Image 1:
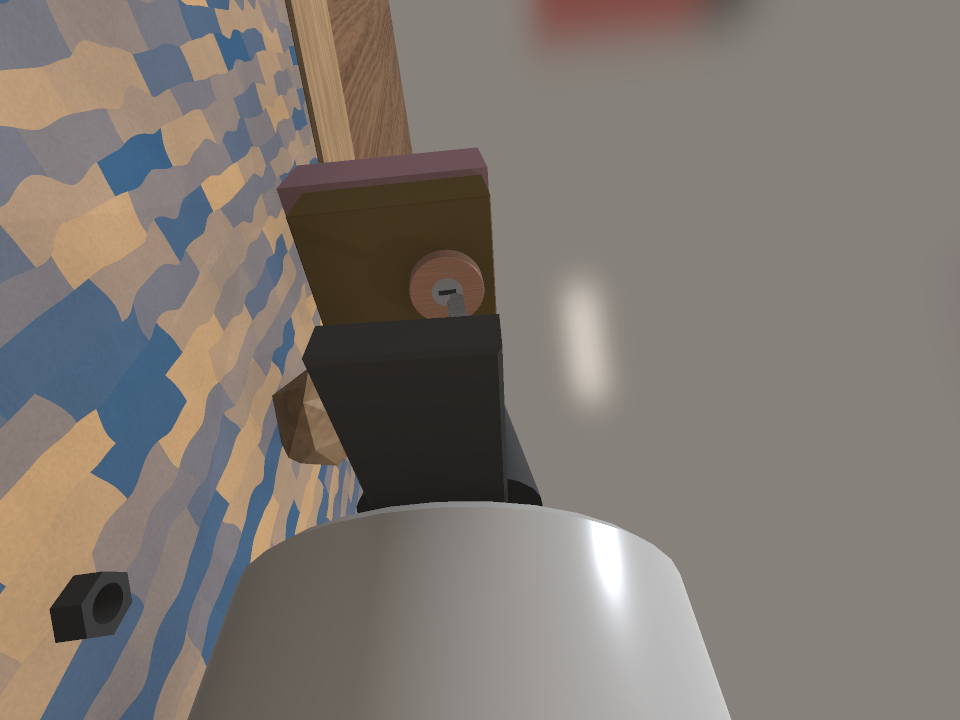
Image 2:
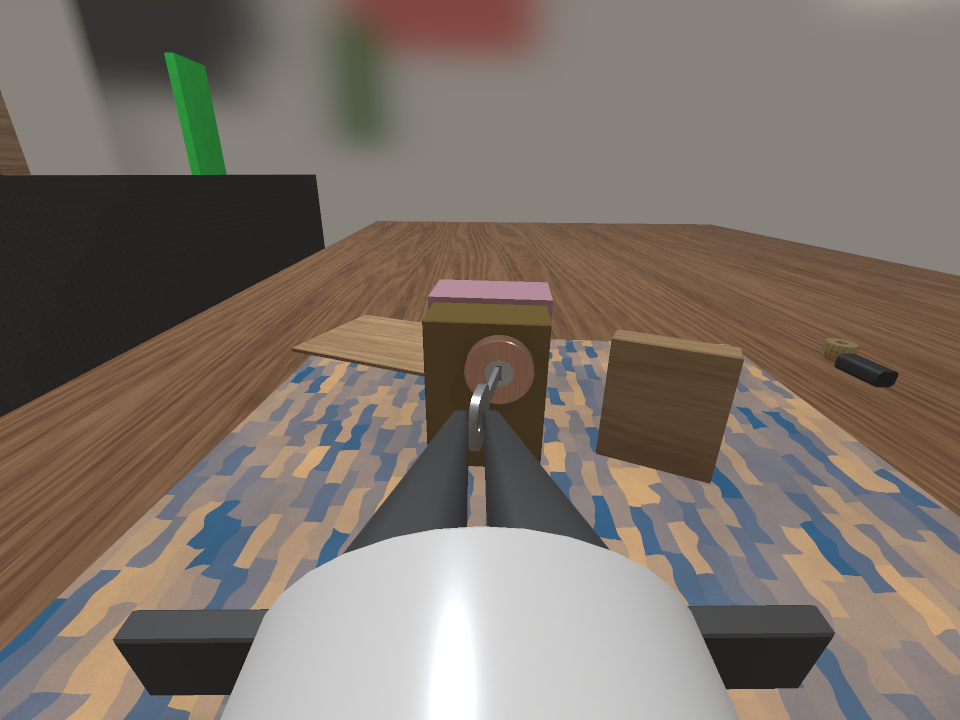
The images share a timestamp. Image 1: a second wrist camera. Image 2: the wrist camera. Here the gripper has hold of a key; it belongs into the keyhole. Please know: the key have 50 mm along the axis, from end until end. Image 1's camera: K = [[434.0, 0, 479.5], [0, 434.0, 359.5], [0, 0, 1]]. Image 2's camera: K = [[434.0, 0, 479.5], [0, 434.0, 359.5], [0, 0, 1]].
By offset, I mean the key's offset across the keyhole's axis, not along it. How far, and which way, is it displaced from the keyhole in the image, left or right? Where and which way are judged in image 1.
2.7 mm right
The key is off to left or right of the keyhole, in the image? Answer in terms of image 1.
Right
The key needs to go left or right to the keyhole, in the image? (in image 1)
Left
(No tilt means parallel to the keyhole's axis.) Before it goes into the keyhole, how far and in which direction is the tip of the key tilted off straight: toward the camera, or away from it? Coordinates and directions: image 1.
8° away from the camera
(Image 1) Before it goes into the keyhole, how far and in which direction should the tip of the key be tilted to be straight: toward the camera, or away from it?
8° toward the camera
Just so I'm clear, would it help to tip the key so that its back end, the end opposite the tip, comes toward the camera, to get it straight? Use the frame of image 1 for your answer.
No
